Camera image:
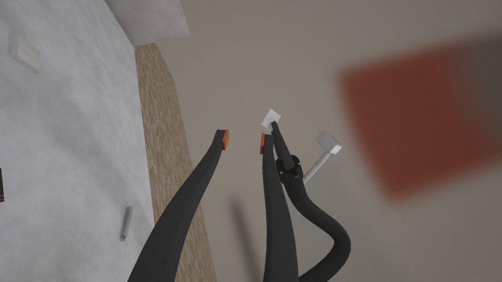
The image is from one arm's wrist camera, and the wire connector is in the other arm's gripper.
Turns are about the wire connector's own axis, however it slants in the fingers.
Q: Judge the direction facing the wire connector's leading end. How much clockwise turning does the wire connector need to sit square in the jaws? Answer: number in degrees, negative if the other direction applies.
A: +17
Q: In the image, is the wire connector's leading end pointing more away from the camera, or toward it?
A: Toward
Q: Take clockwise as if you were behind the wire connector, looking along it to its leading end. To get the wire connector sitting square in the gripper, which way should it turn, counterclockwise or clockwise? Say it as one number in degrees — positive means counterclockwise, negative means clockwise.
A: +17
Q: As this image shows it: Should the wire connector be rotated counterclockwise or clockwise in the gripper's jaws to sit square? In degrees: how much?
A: 17° clockwise
